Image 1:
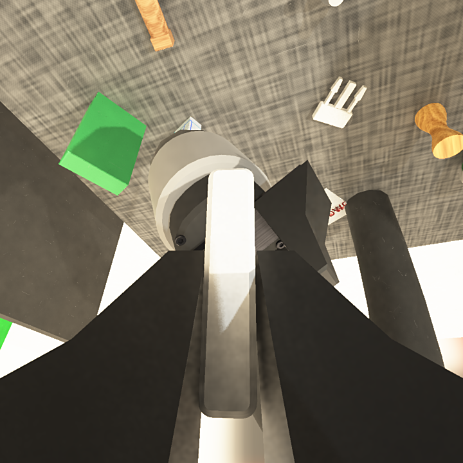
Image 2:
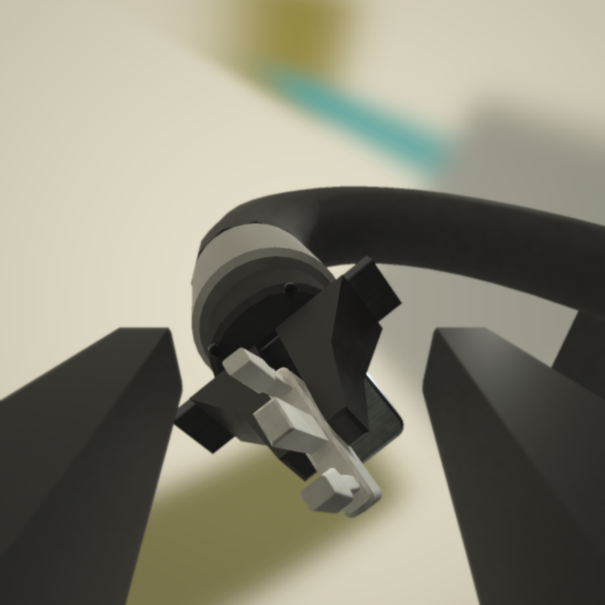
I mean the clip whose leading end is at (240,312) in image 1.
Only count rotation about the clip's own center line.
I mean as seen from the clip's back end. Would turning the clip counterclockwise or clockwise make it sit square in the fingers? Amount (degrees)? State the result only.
counterclockwise, 0.7°
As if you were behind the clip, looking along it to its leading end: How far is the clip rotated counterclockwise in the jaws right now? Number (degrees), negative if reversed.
-0.7
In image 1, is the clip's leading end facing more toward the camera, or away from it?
away
